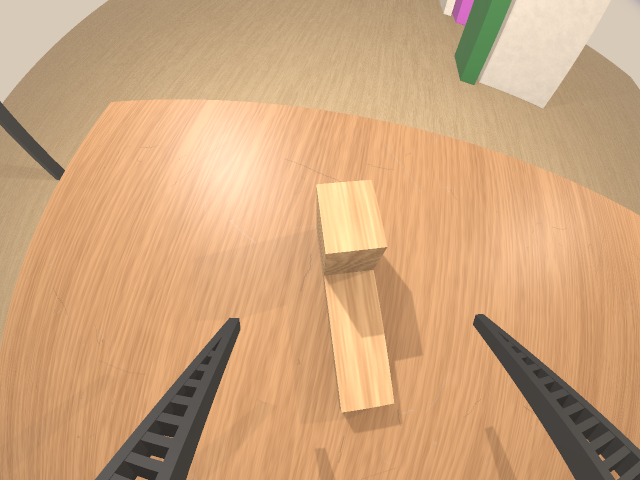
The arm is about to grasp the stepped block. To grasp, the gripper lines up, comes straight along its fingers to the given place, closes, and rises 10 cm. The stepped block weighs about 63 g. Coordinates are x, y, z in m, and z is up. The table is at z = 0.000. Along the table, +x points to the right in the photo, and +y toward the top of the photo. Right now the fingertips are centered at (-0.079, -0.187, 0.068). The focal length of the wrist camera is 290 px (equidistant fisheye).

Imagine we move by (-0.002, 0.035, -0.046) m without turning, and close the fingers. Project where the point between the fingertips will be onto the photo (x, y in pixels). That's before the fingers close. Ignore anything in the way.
(345, 272)

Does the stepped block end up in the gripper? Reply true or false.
false
